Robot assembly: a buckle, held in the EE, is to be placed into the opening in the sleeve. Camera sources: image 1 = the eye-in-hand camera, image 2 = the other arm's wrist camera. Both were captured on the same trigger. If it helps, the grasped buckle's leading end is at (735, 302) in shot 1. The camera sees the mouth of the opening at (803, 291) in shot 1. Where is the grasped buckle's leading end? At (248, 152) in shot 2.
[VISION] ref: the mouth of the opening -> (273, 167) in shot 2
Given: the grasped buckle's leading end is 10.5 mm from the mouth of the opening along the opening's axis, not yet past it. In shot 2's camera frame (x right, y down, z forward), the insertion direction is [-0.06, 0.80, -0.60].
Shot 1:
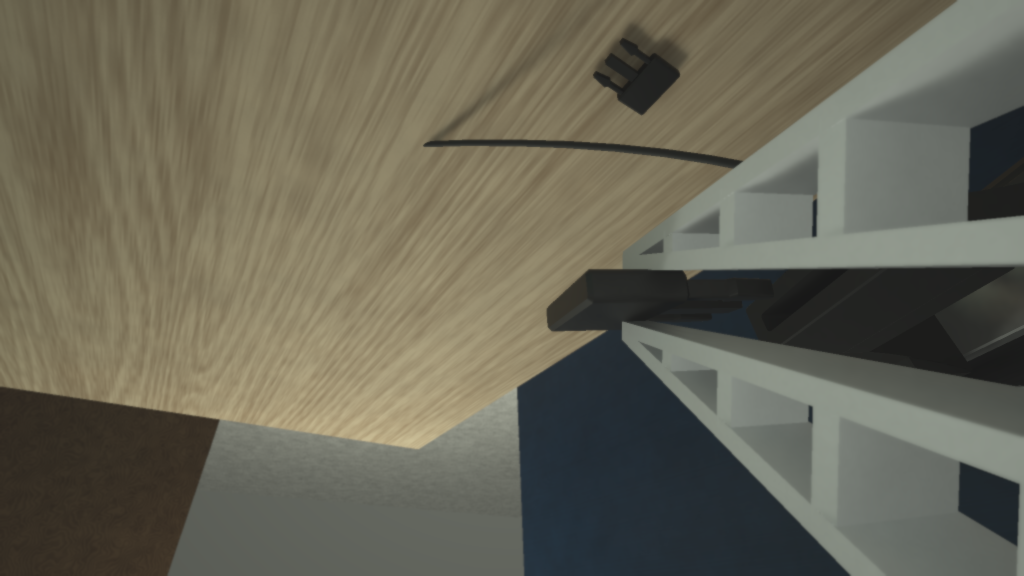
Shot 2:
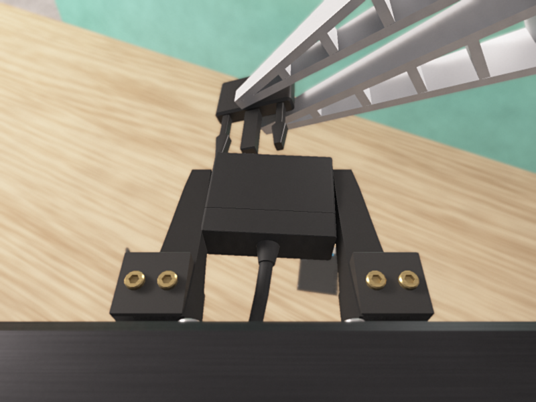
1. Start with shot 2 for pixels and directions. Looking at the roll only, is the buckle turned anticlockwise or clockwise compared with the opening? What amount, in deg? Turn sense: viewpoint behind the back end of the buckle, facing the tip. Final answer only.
Clockwise, 18 degrees

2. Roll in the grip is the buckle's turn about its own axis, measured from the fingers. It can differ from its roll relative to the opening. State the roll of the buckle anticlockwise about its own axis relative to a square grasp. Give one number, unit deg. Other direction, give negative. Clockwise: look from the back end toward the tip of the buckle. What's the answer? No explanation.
+18

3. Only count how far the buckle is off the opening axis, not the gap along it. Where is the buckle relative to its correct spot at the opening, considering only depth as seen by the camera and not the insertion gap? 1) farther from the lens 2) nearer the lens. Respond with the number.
1

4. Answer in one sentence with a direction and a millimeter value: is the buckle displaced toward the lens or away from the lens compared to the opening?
It is displaced 4.4 mm away from the lens.
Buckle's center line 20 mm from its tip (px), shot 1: (662, 303)
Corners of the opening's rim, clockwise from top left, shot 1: (760, 315), (845, 241), (858, 261), (768, 333)
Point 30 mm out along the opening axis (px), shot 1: (687, 292)
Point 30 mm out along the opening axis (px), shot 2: (277, 112)
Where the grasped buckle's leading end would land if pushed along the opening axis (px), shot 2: (246, 173)
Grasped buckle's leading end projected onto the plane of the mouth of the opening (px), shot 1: (771, 301)

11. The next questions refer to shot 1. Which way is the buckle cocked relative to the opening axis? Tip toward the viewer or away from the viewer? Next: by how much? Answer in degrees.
0 degrees

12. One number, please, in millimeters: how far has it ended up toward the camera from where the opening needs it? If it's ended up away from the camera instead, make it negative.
-10.3 mm

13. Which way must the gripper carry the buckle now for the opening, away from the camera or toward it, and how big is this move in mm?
Toward the camera, 10.3 mm.
